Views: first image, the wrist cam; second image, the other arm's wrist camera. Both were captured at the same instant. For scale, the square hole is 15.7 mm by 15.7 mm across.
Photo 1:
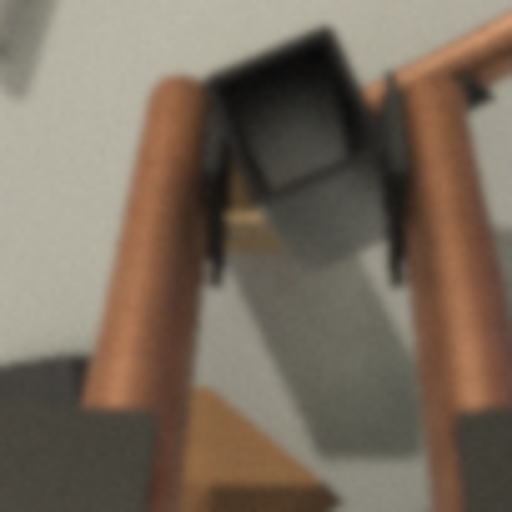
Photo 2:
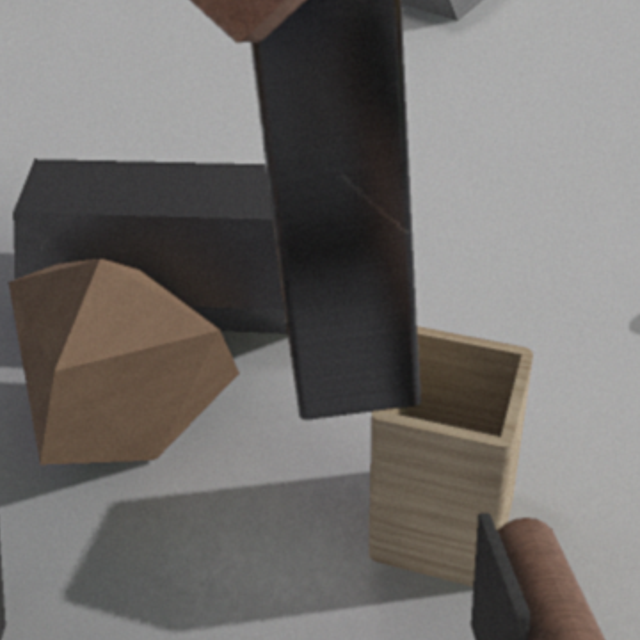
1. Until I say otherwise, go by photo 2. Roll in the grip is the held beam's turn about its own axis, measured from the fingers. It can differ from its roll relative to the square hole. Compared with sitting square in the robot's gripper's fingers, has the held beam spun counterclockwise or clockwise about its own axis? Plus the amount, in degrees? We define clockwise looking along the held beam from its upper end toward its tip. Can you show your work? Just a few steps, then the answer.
Across its tip, its midline runs from (293, 380) to (411, 365)
Square in the fingers, that would run from (296, 364) to (410, 381)
So it's rolled about 24° counterclockwise
Answer: 24° counterclockwise

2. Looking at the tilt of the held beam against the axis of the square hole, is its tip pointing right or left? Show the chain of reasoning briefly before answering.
Tip at (352, 372)
30 mm back along its center line: (334, 172)
If it were straight, that would be at (353, 183)
The difference has a component of 20.4 px left
At about 9.04 px/mm, that's 20.4 / 9.04 = 2.3 mm
Its upper end leans asin(2.3 / 30) = 4° that way, so its tip points right
Answer: Right

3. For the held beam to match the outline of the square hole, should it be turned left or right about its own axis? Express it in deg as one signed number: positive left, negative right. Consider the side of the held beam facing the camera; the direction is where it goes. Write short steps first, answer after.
Across its tip, its midline runs from (293, 380) to (411, 365)
Matched to the square hole, that would run from (296, 364) to (410, 381)
So it's rolled about 23° right
Answer: +23

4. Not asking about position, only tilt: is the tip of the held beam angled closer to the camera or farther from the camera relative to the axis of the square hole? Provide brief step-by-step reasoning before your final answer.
Tip at (352, 372)
30 mm back along its center line: (334, 172)
If it were straight, that would be at (353, 183)
The difference has a component of 12.4 px farther from the camera
At about 5.5 px/mm, that's 12.4 / 5.5 = 2.3 mm
Its upper end leans asin(2.3 / 30) = 4° that way, so its tip points closer to the camera
Answer: Closer

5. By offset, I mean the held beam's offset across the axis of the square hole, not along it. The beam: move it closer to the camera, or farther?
Farther

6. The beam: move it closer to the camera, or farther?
Farther

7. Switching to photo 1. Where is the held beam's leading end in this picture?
(328, 218)

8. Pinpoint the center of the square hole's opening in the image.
(261, 170)

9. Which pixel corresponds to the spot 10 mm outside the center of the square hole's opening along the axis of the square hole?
(259, 155)

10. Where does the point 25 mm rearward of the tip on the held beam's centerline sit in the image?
(321, 197)

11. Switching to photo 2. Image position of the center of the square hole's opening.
(453, 382)

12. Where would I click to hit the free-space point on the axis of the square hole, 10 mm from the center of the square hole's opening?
(458, 329)

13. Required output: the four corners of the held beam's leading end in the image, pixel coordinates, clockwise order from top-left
(288, 343), (401, 327), (422, 405), (299, 421)

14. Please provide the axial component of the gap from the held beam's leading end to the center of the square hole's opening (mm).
10.3

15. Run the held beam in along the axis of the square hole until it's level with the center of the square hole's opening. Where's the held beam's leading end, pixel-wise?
(352, 427)

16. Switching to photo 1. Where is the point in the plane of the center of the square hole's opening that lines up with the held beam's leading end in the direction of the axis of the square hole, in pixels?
(327, 230)

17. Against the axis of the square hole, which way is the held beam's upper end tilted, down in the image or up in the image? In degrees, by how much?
5° down

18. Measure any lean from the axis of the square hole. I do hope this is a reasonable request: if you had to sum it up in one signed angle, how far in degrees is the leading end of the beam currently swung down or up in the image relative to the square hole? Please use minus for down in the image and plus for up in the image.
+5°
